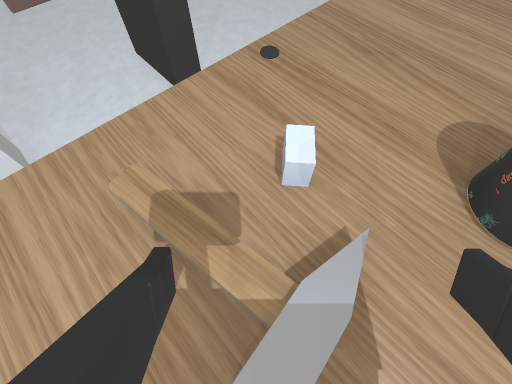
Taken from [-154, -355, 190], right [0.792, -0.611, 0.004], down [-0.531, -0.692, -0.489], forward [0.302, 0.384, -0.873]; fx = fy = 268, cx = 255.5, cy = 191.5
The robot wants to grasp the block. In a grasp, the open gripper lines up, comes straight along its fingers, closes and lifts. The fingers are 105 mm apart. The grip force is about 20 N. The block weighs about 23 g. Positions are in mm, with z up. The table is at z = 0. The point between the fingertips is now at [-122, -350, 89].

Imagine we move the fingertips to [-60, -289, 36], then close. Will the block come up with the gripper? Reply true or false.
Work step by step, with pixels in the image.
Open fingertips: [228, 162] and [378, 163]
Their height above the table: 36 mm
Way in: clear.
Between the pads: nothing. They close 4 mm short of it.
Answer: false
